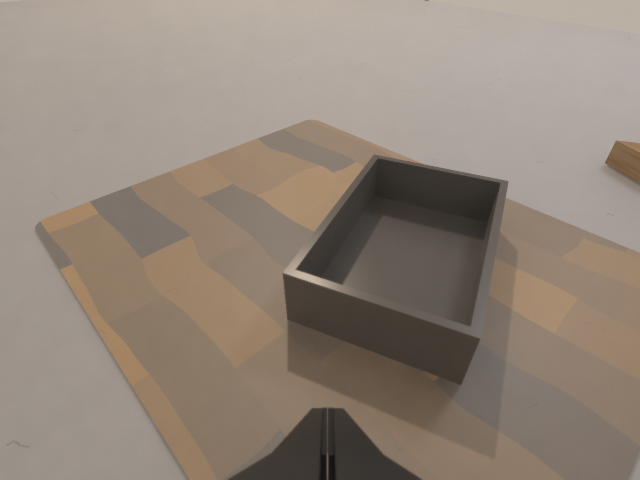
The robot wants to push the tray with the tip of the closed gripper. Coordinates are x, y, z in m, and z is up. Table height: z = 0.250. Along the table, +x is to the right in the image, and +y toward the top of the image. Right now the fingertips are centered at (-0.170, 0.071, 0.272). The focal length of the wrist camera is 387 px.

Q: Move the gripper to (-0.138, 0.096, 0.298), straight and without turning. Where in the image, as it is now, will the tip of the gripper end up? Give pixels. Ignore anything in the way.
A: (424, 305)

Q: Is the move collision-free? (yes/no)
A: yes

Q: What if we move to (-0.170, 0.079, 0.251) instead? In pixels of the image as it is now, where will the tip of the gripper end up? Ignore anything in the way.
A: (327, 424)
